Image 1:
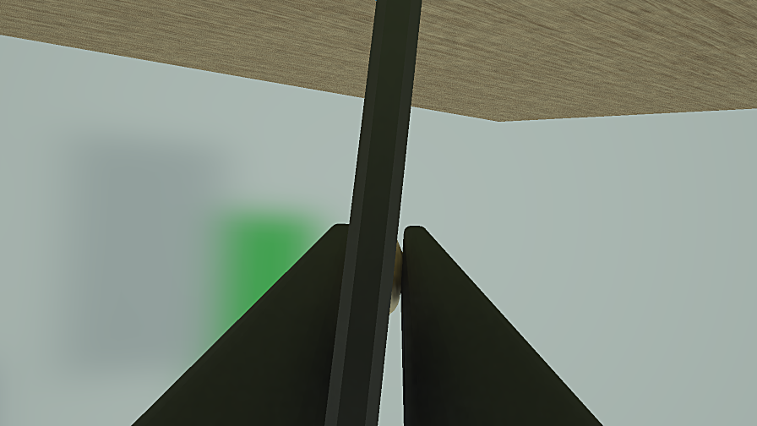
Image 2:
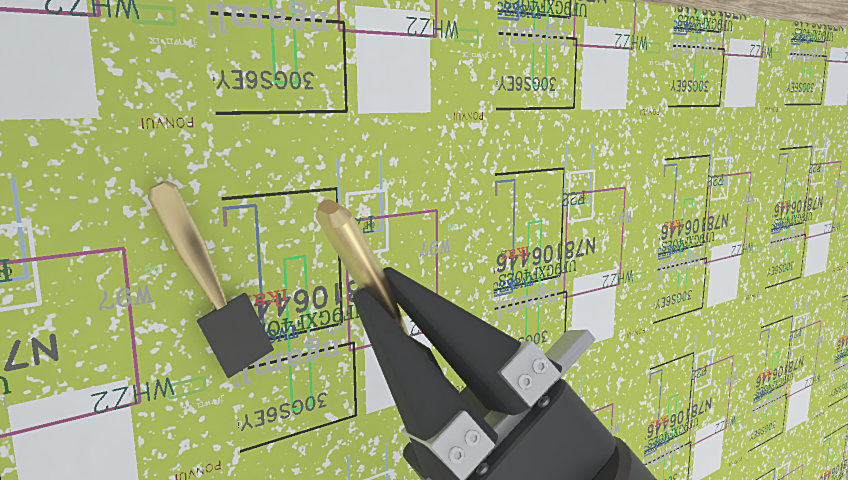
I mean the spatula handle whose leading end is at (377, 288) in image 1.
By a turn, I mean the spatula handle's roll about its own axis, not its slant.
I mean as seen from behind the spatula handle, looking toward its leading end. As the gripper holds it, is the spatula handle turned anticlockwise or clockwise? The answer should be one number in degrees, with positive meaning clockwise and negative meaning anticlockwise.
5
